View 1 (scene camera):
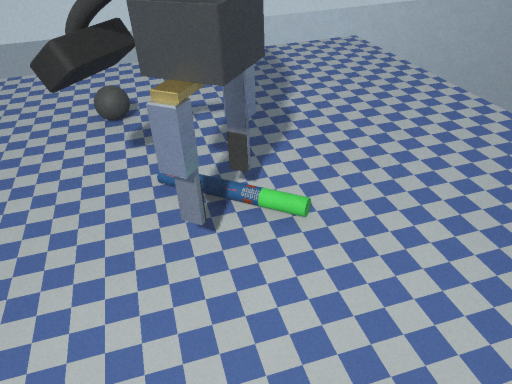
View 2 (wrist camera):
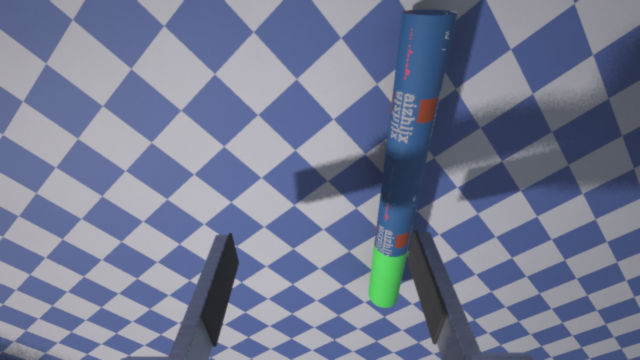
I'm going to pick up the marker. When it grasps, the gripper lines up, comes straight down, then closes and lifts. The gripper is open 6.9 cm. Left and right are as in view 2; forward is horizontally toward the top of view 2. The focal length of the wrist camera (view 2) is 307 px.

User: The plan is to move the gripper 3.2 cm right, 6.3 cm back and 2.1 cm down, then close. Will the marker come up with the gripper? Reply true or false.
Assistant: true

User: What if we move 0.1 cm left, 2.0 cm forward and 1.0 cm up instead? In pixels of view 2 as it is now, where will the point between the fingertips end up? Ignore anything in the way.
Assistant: [320, 226]

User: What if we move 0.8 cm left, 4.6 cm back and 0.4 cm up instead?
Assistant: [304, 321]
